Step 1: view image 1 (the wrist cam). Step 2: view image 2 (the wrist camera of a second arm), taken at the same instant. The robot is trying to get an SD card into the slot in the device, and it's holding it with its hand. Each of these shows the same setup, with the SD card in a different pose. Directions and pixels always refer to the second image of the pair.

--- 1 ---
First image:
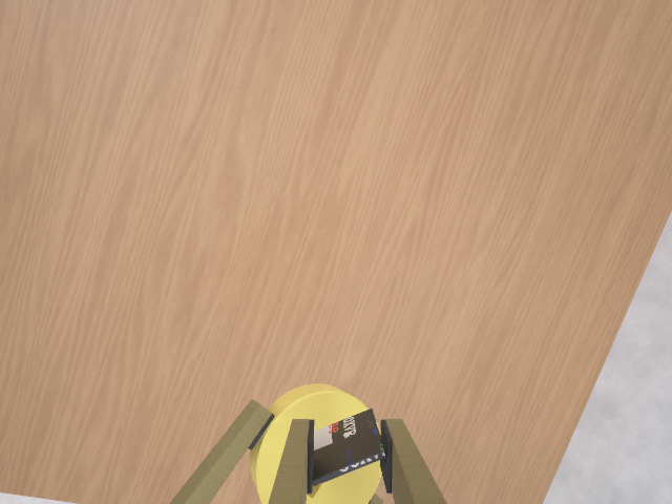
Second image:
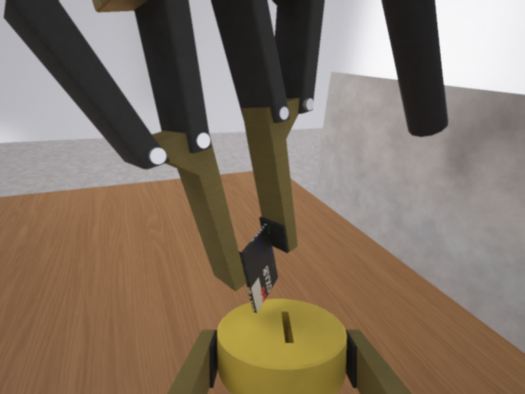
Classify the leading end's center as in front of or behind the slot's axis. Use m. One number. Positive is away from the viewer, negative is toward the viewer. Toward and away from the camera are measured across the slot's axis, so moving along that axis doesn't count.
0.016

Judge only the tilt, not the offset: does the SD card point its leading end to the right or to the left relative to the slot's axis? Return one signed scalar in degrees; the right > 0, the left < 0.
8.6

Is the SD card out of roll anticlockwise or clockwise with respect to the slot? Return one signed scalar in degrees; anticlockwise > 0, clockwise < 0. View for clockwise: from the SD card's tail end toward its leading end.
-27.7

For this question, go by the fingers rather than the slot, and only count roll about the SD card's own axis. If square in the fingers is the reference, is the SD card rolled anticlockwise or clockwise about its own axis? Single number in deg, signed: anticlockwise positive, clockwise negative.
22.0

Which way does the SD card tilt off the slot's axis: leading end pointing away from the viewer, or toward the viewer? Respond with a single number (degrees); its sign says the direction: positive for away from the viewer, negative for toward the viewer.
20.0

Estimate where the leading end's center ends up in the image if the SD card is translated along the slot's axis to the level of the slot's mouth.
(266, 307)

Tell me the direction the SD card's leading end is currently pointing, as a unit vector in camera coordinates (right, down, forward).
[0.17, 0.89, 0.41]

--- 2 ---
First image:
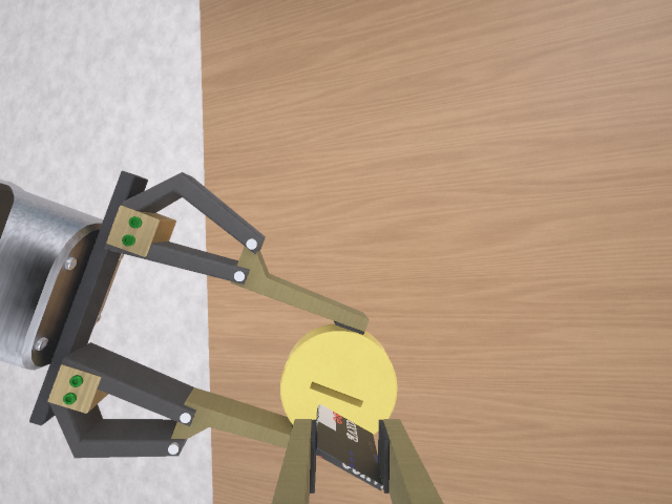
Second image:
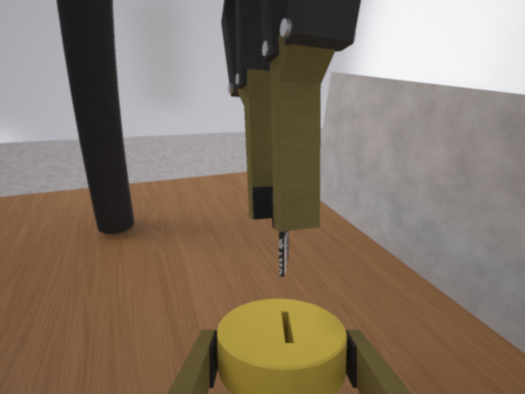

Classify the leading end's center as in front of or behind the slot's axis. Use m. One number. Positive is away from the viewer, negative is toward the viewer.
0.003

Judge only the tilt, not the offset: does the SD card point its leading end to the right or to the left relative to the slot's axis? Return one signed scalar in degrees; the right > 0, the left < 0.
0.6

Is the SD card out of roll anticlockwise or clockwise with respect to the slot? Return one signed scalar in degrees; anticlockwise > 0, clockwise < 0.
-8.8

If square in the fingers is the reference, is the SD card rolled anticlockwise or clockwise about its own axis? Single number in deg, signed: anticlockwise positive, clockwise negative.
-29.2

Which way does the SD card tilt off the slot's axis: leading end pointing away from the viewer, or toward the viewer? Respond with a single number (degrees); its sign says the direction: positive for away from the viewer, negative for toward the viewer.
0.1

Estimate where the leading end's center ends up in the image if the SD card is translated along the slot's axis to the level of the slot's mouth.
(283, 322)

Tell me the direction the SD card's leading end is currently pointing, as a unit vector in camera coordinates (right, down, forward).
[0.01, 1.00, 0.09]

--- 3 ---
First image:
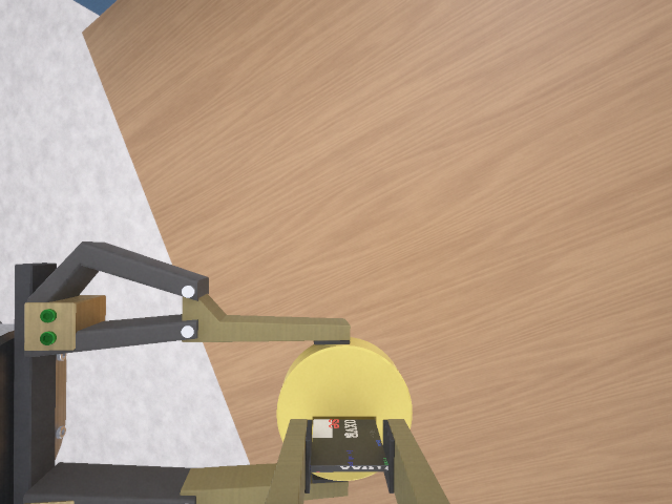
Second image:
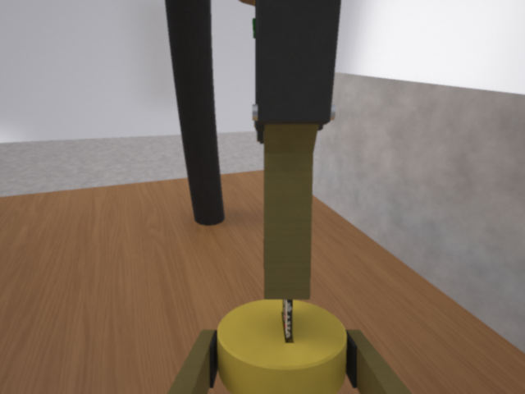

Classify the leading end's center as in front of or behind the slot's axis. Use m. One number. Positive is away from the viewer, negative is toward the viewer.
0.000

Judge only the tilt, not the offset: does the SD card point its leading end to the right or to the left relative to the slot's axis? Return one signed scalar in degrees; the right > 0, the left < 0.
0.0

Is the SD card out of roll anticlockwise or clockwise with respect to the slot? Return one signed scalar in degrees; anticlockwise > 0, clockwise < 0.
0.0

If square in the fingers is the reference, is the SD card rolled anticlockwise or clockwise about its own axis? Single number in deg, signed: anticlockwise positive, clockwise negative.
0.0

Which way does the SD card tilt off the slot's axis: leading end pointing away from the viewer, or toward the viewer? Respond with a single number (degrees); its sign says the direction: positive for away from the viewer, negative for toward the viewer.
0.0

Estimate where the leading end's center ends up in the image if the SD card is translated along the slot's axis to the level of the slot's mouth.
(287, 325)

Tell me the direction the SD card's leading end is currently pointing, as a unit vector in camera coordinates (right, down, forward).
[0.00, 1.00, 0.09]
